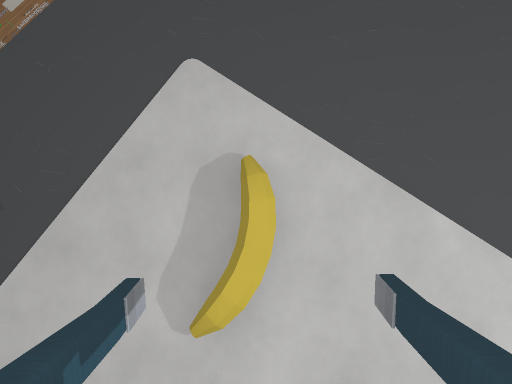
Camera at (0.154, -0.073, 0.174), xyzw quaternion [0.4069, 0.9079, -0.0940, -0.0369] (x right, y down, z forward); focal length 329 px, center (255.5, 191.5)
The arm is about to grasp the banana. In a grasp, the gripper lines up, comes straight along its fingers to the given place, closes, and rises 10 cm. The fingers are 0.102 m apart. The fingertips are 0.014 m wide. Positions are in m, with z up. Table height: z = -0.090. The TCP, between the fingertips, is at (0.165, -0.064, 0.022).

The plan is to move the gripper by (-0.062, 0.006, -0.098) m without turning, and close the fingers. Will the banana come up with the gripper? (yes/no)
no

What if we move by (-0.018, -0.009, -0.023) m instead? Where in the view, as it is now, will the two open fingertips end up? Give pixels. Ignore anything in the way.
(173, 249) and (367, 246)

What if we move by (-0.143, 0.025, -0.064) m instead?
(350, 147) and (498, 144)

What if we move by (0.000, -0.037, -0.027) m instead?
(113, 241) and (302, 237)
